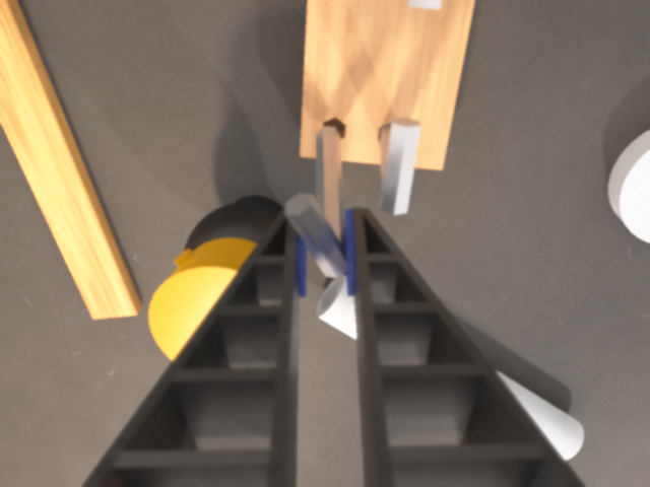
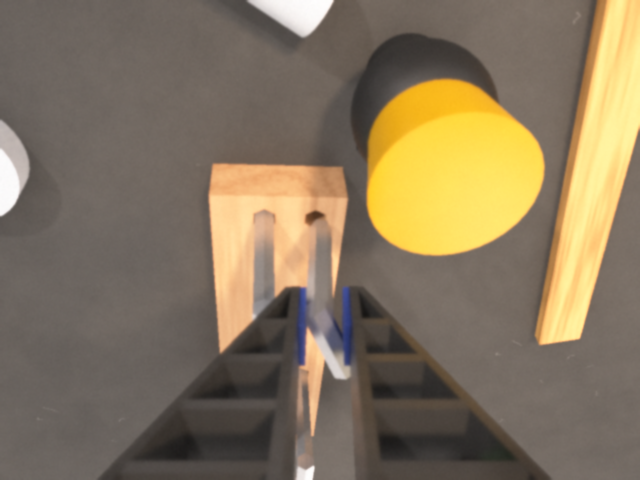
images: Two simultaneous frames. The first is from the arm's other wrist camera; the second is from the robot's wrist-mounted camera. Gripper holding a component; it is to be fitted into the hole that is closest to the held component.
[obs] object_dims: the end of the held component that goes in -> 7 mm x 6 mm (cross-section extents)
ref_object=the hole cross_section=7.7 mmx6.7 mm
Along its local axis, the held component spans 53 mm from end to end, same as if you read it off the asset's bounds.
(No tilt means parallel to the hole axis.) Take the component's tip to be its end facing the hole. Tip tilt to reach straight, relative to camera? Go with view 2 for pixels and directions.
15° toward the camera.

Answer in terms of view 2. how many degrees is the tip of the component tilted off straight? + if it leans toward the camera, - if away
-15°

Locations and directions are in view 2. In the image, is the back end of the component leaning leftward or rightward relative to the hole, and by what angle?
Leftward, 3°

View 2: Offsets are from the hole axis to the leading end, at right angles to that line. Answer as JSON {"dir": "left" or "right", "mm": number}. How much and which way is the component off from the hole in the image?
{"dir": "right", "mm": 1.5}

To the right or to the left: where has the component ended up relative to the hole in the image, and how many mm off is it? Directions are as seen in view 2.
To the right, 1.5 mm
